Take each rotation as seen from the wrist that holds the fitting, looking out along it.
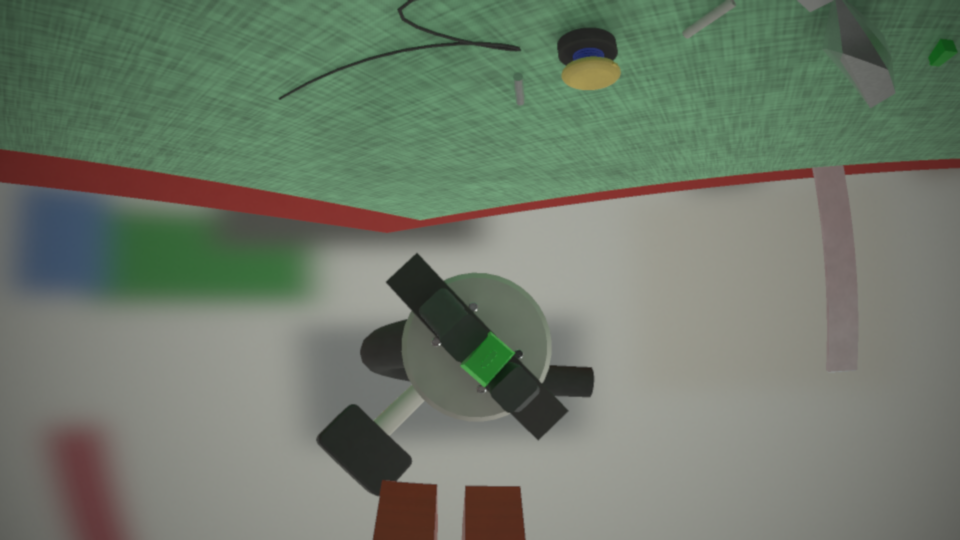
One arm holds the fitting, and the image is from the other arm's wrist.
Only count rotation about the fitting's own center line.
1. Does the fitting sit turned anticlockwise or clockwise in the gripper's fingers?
clockwise
